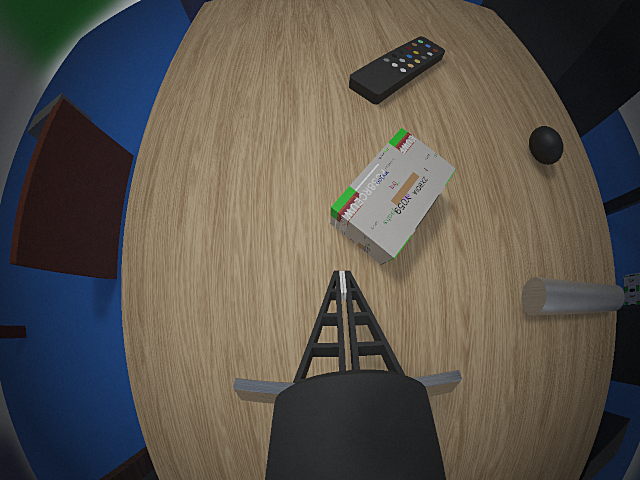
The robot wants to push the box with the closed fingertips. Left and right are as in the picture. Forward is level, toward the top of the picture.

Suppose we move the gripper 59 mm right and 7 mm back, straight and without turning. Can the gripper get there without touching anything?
Yes

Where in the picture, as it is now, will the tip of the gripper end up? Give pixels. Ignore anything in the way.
[422, 282]
